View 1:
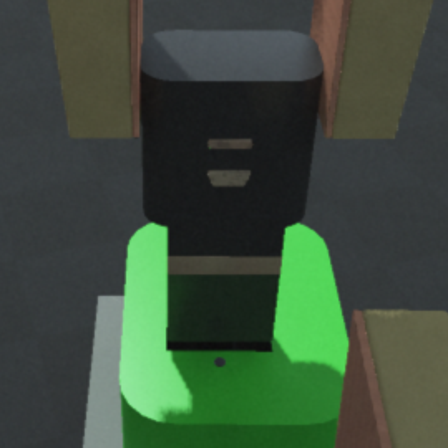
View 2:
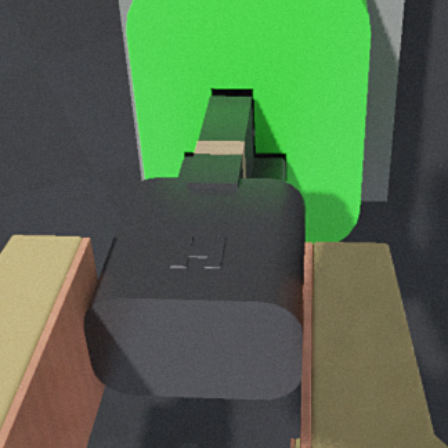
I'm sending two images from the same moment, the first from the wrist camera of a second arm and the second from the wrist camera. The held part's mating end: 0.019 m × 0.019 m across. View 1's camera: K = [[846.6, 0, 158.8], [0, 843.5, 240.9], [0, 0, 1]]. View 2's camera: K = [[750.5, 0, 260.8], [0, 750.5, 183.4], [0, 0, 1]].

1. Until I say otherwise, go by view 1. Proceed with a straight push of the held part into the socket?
Yes. It's lined up and straight, so slide it straight in.
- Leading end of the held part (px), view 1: (217,307)
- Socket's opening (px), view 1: (216,314)
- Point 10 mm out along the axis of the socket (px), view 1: (219,274)
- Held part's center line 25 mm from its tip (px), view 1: (223,199)
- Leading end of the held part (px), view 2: (233,141)
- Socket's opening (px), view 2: (234,135)
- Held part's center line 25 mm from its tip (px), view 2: (218,223)
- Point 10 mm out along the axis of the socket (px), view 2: (228,164)
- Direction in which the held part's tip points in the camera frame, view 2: [0.06, -0.55, 0.83]
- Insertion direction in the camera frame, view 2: [0.06, -0.55, 0.83]
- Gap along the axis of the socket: 1.9 mm
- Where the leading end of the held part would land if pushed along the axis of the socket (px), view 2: (234,135)
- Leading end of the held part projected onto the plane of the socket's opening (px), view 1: (216,314)
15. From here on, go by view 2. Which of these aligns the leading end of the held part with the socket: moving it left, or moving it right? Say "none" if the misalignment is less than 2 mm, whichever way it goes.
none
